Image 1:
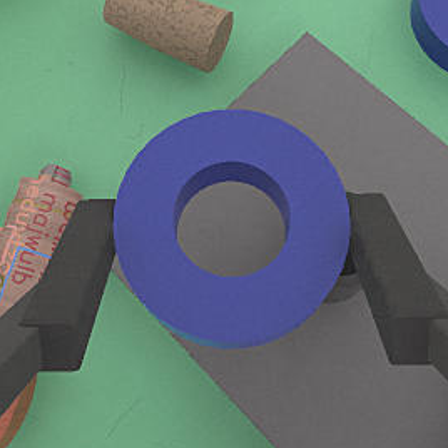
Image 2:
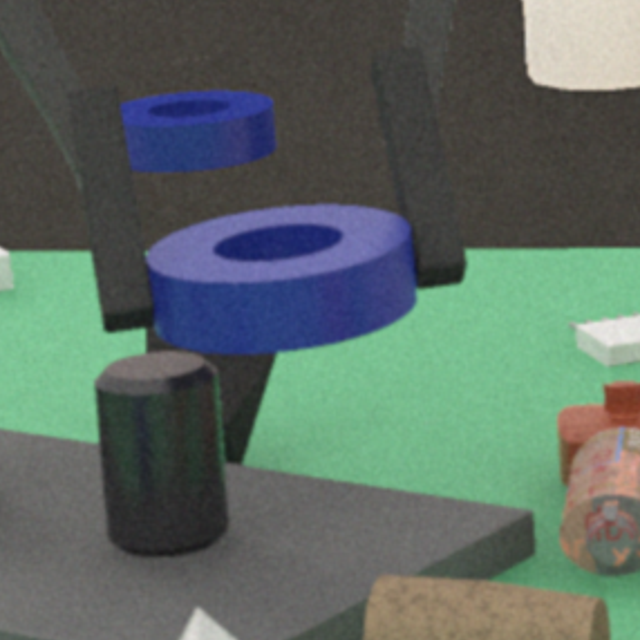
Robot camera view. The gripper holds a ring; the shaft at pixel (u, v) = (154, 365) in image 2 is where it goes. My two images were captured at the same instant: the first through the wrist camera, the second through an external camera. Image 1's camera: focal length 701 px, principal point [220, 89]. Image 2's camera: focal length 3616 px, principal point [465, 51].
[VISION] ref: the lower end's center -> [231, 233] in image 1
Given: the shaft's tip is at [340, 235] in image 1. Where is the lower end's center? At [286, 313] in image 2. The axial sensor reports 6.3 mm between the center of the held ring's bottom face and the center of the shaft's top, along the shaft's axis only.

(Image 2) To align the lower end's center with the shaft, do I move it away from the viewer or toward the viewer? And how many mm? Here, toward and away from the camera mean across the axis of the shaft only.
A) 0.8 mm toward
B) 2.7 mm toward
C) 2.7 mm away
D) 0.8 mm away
B

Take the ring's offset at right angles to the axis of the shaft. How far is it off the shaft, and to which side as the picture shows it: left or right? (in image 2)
22.3 mm to the right

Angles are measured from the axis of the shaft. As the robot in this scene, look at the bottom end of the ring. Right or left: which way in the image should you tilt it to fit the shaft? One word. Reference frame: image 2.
left

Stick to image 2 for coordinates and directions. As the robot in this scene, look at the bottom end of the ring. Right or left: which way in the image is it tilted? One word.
right

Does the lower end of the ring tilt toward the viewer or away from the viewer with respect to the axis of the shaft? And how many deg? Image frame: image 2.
2° away

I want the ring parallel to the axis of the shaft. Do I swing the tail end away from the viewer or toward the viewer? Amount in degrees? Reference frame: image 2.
2° away
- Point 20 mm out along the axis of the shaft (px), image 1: [352, 212]
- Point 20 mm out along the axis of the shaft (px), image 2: [145, 247]
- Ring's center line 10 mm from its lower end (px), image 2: [279, 255]
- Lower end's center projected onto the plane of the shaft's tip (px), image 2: [289, 349]
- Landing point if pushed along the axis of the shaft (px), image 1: [232, 239]

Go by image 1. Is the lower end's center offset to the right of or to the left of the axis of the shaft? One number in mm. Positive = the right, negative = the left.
-22.4

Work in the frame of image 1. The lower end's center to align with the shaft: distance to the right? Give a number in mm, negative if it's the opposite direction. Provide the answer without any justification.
22.4
